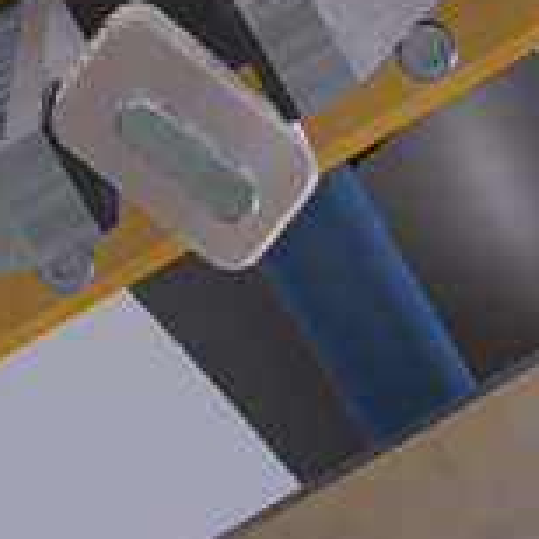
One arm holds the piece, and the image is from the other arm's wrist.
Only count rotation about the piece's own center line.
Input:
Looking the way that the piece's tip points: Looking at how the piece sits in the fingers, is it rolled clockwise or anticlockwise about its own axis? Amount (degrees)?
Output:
20.9 degrees clockwise
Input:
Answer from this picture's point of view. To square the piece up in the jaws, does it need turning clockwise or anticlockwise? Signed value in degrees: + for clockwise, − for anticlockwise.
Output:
20.9
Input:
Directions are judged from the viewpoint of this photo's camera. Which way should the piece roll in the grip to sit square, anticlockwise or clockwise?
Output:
clockwise
